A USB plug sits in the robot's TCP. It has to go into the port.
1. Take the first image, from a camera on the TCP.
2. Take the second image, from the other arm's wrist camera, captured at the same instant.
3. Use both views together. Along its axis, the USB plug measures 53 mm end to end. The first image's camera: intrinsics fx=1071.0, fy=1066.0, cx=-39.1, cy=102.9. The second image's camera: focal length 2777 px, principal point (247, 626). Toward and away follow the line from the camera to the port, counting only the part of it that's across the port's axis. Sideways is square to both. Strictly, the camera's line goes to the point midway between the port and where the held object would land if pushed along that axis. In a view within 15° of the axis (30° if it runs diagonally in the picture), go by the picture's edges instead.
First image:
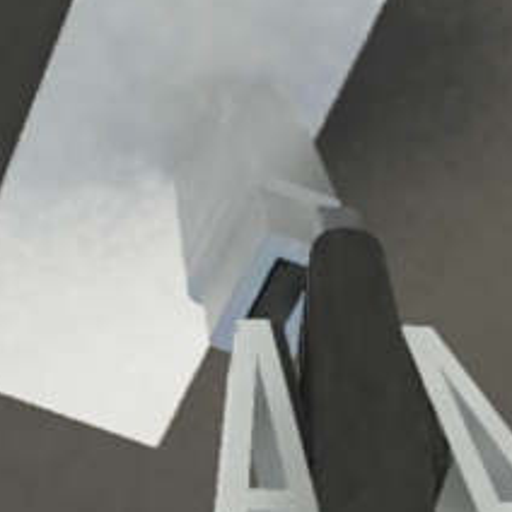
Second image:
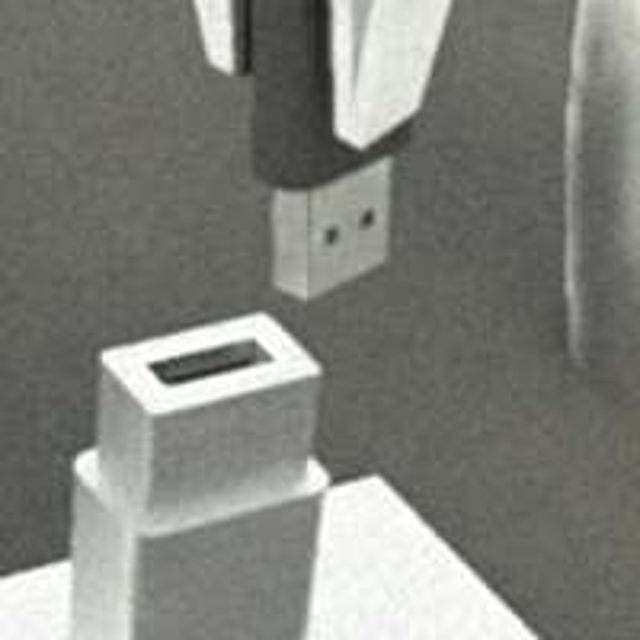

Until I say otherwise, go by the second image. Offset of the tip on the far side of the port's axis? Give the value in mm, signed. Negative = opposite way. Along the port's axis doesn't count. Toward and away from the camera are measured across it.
6.6
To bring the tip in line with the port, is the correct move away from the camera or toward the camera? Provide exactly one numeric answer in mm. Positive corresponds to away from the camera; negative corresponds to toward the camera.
-6.6
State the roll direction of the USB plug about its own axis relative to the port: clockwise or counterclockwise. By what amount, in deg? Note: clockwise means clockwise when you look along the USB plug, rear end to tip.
18° counterclockwise
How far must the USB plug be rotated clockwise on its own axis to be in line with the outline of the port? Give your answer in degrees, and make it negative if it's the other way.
18
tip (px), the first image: (331, 251)
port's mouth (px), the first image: (275, 302)
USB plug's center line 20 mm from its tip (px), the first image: (344, 341)
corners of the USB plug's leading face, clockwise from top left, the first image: (317, 203), (357, 208), (344, 297), (305, 292)
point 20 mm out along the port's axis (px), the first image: (300, 397)
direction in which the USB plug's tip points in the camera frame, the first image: [0.25, -0.34, 0.91]
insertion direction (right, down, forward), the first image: [0.13, -0.37, 0.92]
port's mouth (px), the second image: (210, 362)
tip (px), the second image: (330, 274)
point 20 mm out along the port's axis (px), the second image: (225, 181)
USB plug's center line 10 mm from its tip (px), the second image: (332, 179)
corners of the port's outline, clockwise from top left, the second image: (139, 363), (254, 335), (281, 362), (165, 391)
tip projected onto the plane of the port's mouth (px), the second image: (323, 337)
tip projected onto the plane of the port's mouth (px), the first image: (320, 223)
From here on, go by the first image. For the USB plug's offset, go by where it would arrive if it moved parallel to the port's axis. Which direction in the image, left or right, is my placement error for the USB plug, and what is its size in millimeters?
Right, 8.2 mm
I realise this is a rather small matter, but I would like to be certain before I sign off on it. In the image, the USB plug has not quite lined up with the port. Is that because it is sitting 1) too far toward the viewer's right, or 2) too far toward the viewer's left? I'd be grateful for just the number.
1
